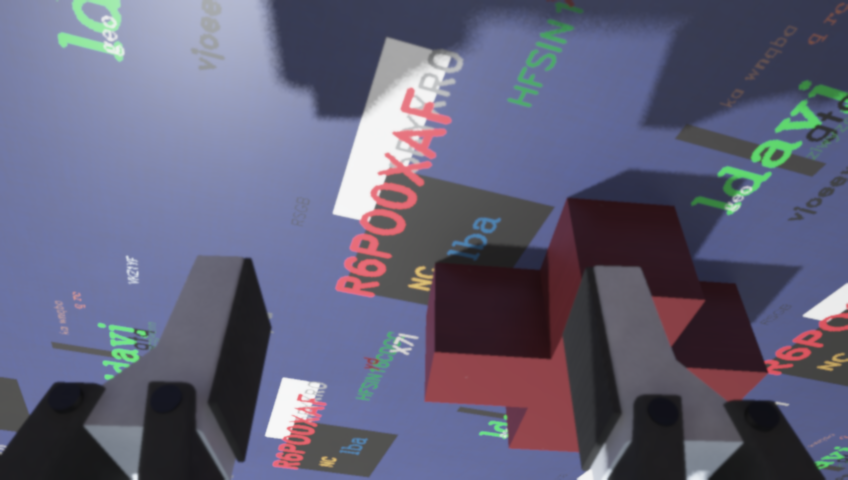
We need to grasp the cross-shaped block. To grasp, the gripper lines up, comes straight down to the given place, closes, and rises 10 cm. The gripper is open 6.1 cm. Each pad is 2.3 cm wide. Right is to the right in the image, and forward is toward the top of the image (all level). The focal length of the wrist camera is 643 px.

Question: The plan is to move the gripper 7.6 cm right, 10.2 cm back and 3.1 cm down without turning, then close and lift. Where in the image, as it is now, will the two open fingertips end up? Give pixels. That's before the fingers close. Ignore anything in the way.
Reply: (551, 394) and (726, 399)

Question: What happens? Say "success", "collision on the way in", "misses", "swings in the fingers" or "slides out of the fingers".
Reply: collision on the way in
